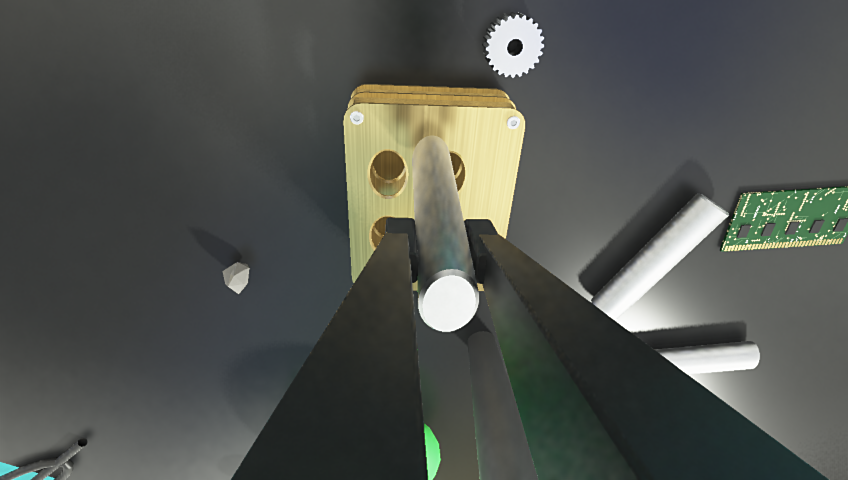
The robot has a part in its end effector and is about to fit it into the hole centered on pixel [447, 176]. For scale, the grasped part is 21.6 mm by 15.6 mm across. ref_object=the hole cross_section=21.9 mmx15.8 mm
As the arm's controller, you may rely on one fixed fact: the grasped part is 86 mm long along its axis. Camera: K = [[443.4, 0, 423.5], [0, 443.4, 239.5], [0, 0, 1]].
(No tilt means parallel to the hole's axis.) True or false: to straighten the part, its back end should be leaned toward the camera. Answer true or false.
true
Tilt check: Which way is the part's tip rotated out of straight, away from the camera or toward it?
The tip is rotated 2° toward the camera.
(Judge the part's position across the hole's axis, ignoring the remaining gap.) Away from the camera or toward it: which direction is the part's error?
Toward the camera.
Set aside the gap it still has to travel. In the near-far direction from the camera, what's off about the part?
It's too near the camera.
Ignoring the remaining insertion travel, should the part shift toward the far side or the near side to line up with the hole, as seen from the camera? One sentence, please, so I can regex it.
It should shift toward the far side.
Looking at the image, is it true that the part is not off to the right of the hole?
Yes
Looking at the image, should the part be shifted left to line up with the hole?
No
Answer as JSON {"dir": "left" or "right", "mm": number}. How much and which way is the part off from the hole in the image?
{"dir": "left", "mm": 5.8}
